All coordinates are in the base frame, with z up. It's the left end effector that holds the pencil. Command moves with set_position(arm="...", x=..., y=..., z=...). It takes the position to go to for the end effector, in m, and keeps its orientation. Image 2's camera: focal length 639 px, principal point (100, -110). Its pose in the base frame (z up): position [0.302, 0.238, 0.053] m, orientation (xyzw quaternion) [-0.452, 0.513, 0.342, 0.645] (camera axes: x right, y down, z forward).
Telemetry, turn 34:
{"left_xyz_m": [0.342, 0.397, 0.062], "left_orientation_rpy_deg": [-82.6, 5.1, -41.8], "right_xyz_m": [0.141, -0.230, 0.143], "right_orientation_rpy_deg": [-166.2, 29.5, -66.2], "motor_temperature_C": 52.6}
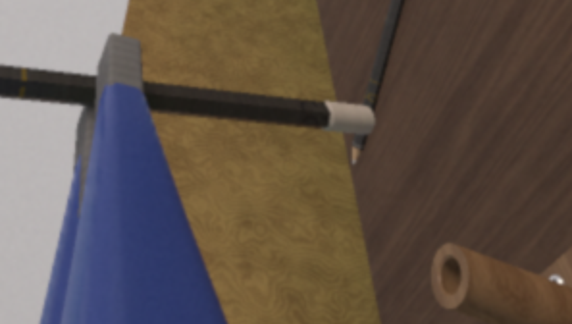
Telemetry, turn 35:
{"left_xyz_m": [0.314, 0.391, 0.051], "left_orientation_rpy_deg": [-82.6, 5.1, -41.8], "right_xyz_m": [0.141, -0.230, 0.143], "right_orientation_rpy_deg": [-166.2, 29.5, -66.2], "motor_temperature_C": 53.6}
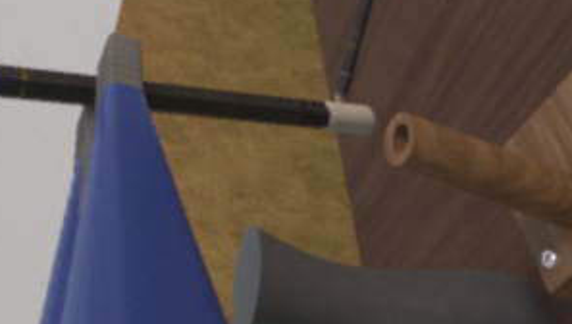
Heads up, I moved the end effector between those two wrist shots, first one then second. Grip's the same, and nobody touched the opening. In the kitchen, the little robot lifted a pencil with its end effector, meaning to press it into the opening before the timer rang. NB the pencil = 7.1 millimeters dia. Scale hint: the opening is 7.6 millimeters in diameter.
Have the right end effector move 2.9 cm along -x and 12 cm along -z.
set_position(arm="right", x=0.112, y=-0.230, z=0.023)
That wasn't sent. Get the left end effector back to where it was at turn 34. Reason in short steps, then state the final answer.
Now at [0.314, 0.391, 0.051]
Move by [0.028, 0.006, 0.011]
x: 0.314 + 0.028 = 0.342
y: 0.391 + 0.006 = 0.397
z: 0.051 + 0.011 = 0.062
Answer: set_position(arm="left", x=0.342, y=0.397, z=0.062)
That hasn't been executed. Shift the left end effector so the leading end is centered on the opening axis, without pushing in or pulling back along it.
set_position(arm="left", x=0.312, y=0.387, z=0.051)
